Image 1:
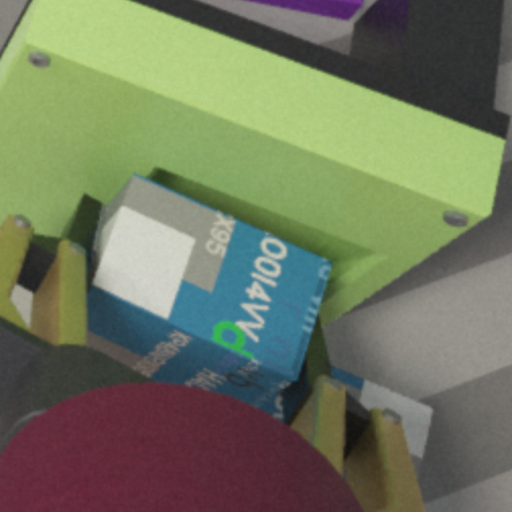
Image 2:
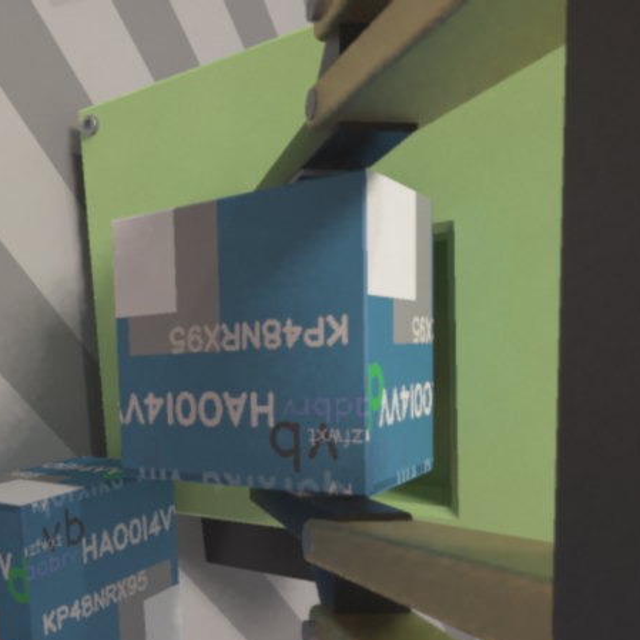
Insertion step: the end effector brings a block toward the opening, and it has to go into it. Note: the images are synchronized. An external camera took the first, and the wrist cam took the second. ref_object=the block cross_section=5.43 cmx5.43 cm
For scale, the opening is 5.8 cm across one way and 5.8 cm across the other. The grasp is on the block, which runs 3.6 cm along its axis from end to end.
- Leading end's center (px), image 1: (197,250)
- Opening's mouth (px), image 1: (229,247)
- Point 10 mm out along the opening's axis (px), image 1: (220,279)
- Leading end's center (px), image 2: (308,343)
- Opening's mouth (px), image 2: (317,376)
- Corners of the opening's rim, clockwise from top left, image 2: (207,265), (443,231), (448,509), (221,486)
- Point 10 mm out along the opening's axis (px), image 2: (296,381)
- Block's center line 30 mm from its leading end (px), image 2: (241,344)
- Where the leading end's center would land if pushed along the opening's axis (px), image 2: (318,342)
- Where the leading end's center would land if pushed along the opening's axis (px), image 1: (201,235)
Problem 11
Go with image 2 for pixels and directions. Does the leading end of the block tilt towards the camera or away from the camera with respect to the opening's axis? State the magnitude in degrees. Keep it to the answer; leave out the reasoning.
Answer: Away, 2°
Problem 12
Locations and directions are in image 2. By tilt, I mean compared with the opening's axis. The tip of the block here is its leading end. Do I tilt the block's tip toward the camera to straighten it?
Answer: Yes.
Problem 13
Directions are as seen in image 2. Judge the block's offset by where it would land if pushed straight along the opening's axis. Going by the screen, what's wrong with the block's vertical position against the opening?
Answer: It's high
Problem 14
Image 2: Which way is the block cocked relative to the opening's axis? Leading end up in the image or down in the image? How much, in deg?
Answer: Down, 3°
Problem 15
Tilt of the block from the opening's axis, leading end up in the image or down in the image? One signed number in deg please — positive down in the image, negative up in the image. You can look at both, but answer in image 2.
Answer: 3
